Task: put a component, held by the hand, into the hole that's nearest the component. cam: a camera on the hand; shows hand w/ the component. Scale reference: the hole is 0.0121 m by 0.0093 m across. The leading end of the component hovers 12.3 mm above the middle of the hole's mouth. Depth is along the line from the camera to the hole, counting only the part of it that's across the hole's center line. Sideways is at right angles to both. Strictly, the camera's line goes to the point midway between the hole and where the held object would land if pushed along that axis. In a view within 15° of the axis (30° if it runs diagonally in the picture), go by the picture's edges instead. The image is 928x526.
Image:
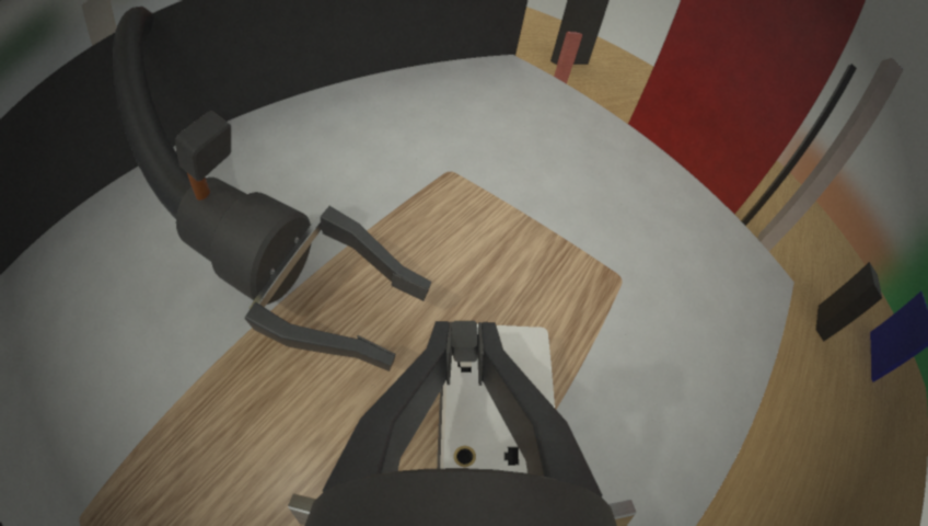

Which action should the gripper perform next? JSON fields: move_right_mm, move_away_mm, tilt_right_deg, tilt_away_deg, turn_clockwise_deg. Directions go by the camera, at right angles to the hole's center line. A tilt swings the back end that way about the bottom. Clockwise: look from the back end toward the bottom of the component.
{"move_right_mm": 1.5, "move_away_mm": 0.6, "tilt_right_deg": 8, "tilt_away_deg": 4, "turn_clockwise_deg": 0}

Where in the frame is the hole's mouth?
(466, 363)

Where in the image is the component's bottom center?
(466, 357)

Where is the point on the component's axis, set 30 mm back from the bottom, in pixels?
(464, 339)

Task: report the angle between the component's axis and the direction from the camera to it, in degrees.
19°

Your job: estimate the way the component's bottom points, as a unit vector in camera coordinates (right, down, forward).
[0.03, 0.58, 0.82]

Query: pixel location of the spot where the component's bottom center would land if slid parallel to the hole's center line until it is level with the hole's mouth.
(463, 363)
